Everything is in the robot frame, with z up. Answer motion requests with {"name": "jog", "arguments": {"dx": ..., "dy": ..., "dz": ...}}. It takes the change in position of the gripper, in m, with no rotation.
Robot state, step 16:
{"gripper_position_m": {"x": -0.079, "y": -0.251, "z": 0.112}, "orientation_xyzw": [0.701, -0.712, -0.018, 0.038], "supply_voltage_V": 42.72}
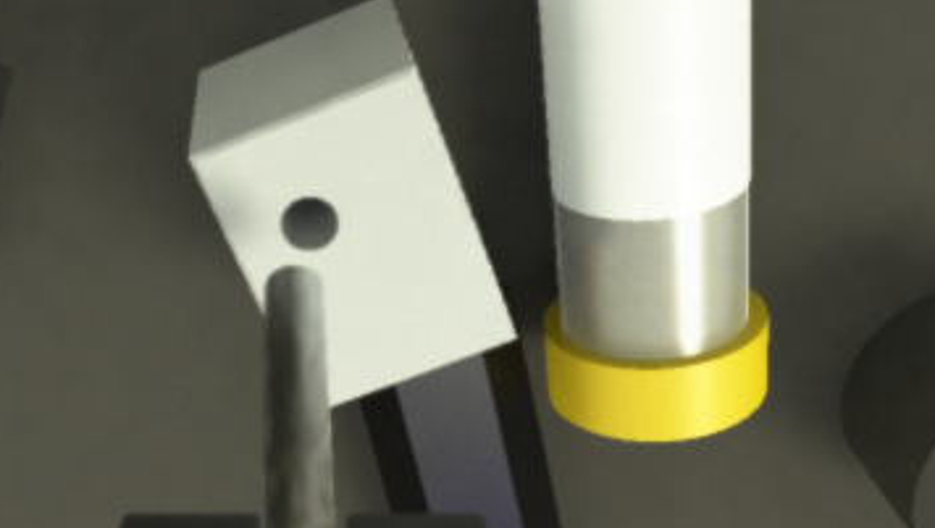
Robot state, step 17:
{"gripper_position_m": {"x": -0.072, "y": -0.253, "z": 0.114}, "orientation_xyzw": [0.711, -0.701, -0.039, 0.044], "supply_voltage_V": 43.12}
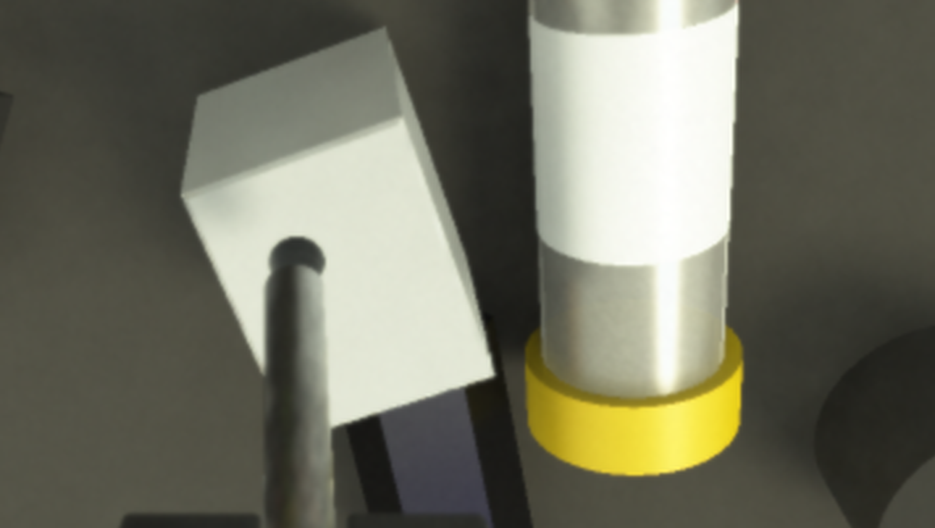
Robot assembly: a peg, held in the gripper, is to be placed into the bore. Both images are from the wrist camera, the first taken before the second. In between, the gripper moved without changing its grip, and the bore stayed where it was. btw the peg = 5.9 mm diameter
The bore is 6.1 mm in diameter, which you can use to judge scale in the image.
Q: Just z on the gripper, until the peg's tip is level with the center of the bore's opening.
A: {"name": "jog", "arguments": {"dx": 0.000, "dy": 0.000, "dz": -0.011}}
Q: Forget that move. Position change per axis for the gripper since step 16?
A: {"x": 0.007, "y": -0.002, "z": 0.002}
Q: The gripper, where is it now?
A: {"x": -0.072, "y": -0.253, "z": 0.114}
